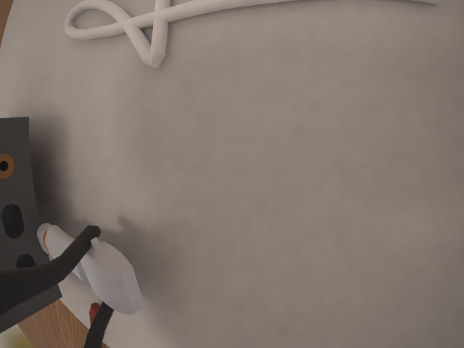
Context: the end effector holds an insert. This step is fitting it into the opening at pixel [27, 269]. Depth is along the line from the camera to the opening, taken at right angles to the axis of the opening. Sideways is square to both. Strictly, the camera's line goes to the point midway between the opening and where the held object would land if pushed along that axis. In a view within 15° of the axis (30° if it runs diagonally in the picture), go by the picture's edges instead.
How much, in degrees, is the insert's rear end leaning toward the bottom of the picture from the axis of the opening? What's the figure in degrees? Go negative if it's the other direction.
0
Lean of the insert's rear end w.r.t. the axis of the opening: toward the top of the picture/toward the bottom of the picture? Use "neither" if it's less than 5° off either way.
neither
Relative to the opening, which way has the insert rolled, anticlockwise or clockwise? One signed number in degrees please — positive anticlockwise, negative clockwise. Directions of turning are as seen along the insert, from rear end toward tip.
8
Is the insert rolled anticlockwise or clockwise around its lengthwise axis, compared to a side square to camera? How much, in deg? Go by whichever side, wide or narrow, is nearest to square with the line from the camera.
Clockwise, 31°
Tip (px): (46, 237)
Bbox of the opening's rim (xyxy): [16, 254, 38, 283]
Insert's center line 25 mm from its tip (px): (76, 258)
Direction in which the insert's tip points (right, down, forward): [-0.93, -0.11, 0.35]
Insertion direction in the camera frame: [-0.93, -0.11, 0.35]
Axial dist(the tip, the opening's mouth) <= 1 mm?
Yes
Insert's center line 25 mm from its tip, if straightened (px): (76, 258)
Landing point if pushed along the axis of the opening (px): (46, 237)
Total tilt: 0°
